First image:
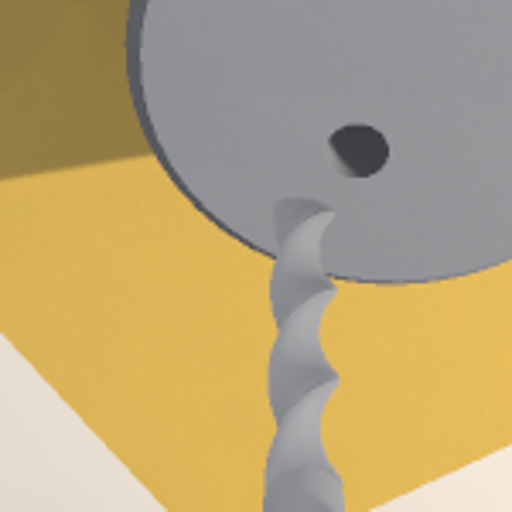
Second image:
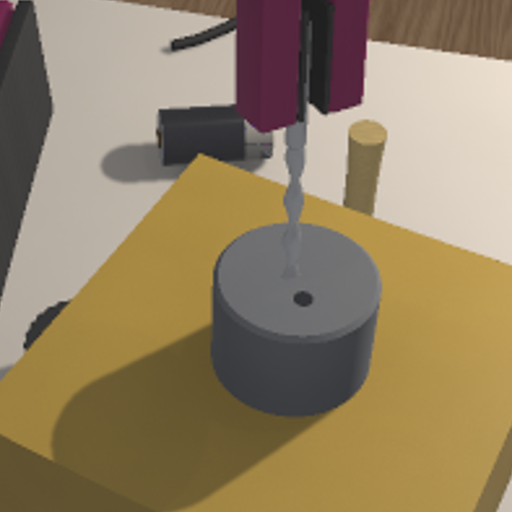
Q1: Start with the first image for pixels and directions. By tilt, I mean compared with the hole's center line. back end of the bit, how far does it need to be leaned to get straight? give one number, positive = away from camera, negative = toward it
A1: +7°

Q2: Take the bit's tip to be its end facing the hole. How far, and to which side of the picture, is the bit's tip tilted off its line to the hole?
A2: 2° to the left

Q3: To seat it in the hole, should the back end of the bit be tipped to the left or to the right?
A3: left

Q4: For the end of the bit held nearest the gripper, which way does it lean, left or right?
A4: right

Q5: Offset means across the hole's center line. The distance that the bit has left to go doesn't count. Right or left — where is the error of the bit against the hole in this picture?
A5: Left

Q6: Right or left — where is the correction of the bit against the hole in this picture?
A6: Right

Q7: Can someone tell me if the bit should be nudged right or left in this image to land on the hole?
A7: It should be nudged right.
